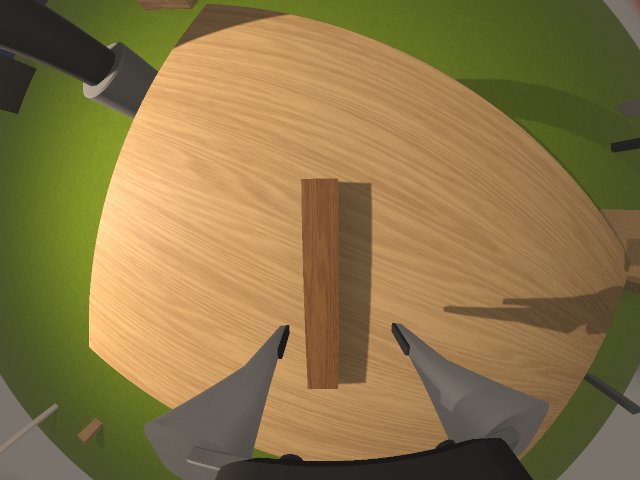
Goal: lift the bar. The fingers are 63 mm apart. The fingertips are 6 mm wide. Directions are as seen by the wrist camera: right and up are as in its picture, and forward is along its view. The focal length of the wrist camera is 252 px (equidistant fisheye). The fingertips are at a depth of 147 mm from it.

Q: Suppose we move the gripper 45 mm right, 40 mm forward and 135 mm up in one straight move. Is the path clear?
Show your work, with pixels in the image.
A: Path of the gripper's tip: (341, 329) to (392, 139)
Height above the table: 87 mm to 34 mm
Nothing is in the way.
Answer: Yes.

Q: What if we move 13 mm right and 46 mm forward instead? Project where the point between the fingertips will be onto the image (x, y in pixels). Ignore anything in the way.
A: (352, 308)

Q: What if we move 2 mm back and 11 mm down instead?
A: (341, 346)

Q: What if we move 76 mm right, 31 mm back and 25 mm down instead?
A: (469, 374)

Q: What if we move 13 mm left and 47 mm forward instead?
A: (319, 308)

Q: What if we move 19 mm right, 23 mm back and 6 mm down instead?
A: (379, 351)

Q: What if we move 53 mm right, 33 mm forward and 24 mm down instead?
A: (404, 339)

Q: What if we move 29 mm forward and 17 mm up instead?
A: (338, 292)

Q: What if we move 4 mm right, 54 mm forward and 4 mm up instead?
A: (340, 302)
